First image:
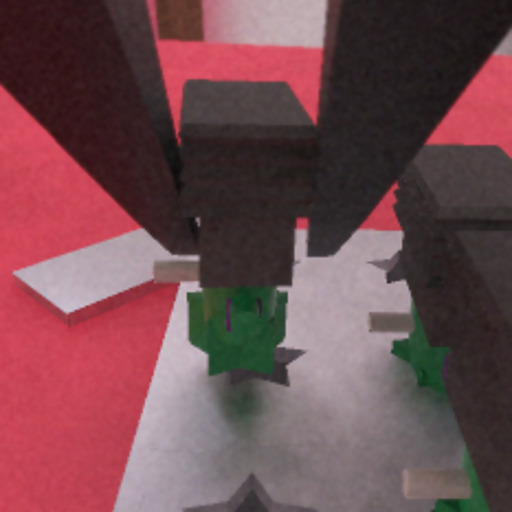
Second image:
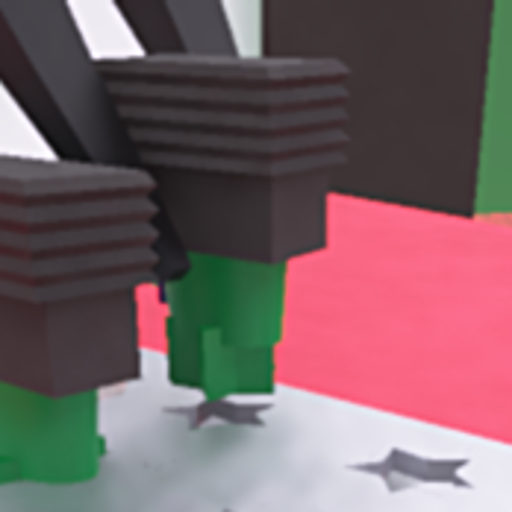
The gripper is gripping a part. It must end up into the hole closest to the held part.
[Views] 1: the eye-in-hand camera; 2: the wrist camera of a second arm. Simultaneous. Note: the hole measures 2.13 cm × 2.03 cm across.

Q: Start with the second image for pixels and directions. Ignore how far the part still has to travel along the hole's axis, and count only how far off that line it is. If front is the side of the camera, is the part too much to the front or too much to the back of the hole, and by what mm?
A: Too much to the back, 4.4 mm.

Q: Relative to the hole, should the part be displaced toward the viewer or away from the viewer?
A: Toward the viewer

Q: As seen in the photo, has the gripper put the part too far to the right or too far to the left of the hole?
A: It has put it too far to the right.

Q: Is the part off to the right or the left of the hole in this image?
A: The right

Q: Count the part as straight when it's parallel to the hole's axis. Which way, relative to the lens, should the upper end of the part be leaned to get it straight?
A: Away from the lens
